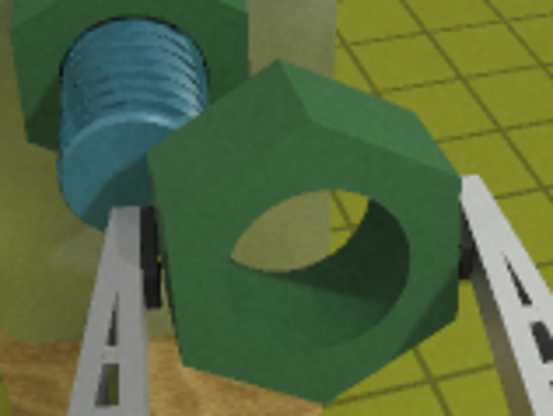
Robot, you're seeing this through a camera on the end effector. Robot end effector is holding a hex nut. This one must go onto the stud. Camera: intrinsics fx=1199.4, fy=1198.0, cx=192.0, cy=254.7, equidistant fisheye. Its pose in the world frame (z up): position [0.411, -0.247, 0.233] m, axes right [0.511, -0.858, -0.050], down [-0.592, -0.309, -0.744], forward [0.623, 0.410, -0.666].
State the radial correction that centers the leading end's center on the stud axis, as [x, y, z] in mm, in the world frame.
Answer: [-12.0, 18.1, 0.6]
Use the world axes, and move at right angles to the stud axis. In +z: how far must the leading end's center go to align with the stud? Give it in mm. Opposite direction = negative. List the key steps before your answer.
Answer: Move right ≈ -21.7 mm, along [0.55, -0.83, 0.04]
Move away from the camera ≈ -1.4 mm, along [0.02, -0.03, -1.00]
z: -21.7 × 0.04 + -1.4 × -1.0 = 0.5 mm
=> +0.5
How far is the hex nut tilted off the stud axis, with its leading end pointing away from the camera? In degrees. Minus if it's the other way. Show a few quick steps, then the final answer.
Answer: Leading end at [287, 198]
20 mm back along its center line: [318, 272]
If it were straight, that would be at [303, 293]
The difference has a component of 18.0 px toward the camera
At about 5.54 px/mm, that's 18.0 / 5.54 = 3.2 mm
Its tail end leans asin(3.2 / 20) = 9° that way, so its leading end points away from the camera
=> +9
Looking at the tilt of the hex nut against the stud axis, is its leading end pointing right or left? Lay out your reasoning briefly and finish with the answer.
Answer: Leading end at [287, 198]
20 mm back along its center line: [318, 272]
If it were straight, that would be at [303, 293]
The difference has a component of 15.9 px right
At about 7.61 px/mm, that's 15.9 / 7.61 = 2.1 mm
Its tail end leans asin(2.1 / 20) = 6° that way, so its leading end points left
=> left
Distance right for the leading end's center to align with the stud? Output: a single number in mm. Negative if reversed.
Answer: -21.7
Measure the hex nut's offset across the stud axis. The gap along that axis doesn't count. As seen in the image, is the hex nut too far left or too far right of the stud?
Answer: Too far right
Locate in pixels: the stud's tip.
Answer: [135, 181]
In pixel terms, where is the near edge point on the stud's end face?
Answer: [126, 121]
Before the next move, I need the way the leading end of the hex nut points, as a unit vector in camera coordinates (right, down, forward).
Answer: [-0.14, -0.52, 0.84]
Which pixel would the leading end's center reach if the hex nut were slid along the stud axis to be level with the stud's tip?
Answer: [282, 174]
